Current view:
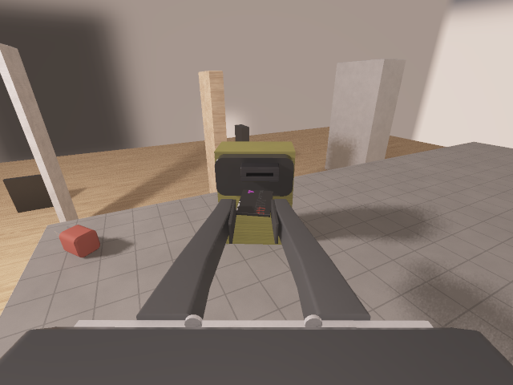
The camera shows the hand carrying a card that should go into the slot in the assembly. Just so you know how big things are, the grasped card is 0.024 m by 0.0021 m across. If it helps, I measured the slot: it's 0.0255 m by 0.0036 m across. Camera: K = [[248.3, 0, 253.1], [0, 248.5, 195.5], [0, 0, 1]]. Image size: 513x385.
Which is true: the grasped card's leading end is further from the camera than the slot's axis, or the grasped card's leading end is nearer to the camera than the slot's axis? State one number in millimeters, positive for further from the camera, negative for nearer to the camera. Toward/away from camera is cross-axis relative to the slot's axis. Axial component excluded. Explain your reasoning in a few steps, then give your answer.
Leading end at [258, 191], slot at [259, 174]
Gap along the axis ≈ 39.0 mm
Pushed straight in, it lands at [259, 174]
Its miss has a component of 0.4 px nearer to the camera
Scale that way ≈ 1.01 px/mm
Offset = 0.4 / 1.01 = 0.4 mm
Final answer: -0.4
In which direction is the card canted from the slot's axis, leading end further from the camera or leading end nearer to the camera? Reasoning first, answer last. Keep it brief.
If it were straight, the card would be seen about 24° from end-on
It's seen about 31° from end-on
Its back end leans 31 - 24 = 7° further from the camera, so its leading end points nearer to the camera
Final answer: nearer
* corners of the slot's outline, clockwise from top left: [246, 172], [273, 172], [273, 176], [246, 176]
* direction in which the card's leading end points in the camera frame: [0.14, -0.52, 0.84]
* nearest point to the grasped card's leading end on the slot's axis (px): [258, 191]
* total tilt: 8°
